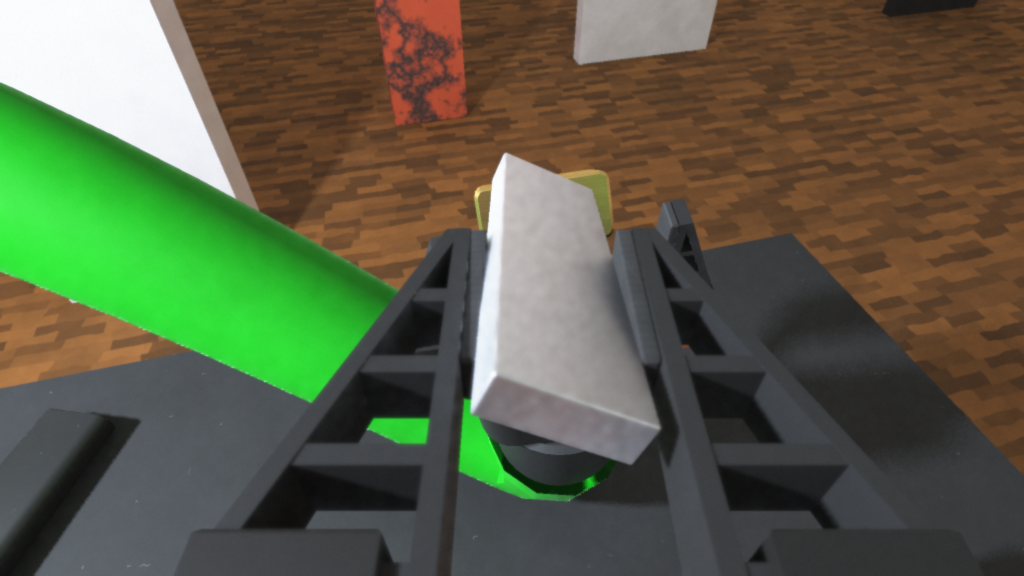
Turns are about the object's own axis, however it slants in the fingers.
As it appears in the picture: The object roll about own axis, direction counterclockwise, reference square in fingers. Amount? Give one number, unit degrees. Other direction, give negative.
-24
